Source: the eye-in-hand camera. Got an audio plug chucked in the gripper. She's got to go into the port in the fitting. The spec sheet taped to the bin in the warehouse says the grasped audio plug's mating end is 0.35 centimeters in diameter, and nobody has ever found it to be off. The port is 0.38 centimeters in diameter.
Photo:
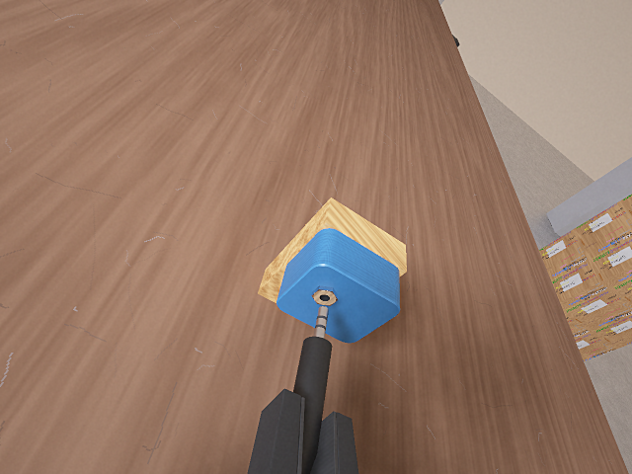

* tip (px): [323, 308]
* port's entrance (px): [324, 297]
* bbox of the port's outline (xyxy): [319, 294, 329, 301]
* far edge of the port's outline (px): [324, 301]
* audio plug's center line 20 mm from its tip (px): [314, 362]
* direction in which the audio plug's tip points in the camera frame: [0.15, -0.68, 0.72]
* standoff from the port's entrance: 7.5 mm
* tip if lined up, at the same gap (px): [322, 315]
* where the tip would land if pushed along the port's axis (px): [326, 291]
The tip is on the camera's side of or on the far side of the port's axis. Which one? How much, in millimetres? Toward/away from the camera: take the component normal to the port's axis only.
3.8 mm to the camera's side
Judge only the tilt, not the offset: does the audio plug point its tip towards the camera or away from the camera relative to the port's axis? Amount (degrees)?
1° towards
